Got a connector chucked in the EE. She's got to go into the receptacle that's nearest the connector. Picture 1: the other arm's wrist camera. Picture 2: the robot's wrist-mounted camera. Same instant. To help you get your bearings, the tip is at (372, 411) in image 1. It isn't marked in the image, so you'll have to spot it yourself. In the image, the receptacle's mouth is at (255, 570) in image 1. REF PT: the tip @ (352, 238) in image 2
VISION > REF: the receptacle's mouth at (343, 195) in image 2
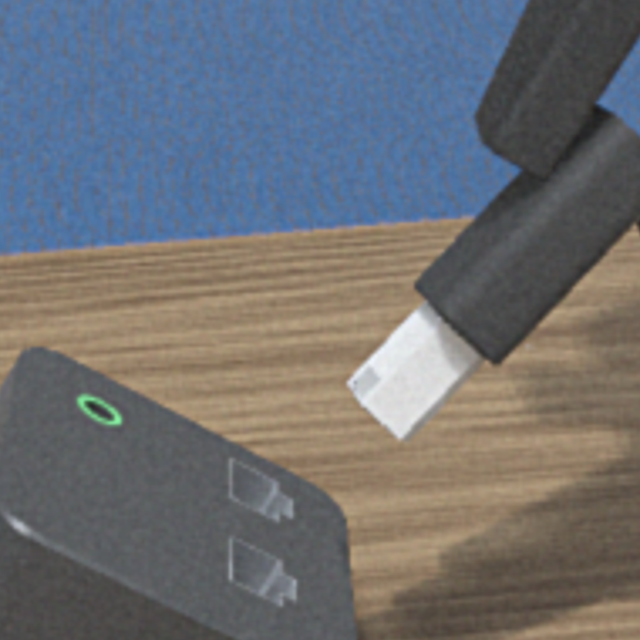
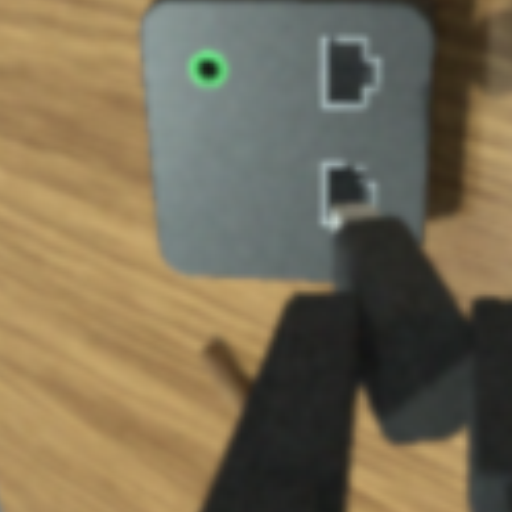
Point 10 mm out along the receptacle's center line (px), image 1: (295, 508)
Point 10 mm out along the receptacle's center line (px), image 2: (339, 224)
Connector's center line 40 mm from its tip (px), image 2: (409, 350)
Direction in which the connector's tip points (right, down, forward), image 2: [-0.19, -0.42, 0.89]
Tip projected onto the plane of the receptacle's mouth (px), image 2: (361, 166)
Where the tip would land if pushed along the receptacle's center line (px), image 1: (276, 559)

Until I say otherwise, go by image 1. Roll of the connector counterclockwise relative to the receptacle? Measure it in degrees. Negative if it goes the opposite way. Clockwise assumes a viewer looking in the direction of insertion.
1

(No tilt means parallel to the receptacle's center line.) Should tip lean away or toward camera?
away

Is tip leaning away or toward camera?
toward

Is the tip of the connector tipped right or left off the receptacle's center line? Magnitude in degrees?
Left, 11°

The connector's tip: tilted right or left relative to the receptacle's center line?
Left

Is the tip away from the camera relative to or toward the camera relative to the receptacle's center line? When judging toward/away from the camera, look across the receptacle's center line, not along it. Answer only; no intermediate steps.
Away

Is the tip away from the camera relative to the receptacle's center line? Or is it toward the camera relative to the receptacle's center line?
Away

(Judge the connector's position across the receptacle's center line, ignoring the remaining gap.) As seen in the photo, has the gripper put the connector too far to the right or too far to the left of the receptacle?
It has put it too far to the right.

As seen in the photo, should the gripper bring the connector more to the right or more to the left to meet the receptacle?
It should bring it more to the left.

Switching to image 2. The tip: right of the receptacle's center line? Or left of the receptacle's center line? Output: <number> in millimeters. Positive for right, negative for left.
2.5

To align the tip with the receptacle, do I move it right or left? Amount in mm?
Left, 2.5 mm
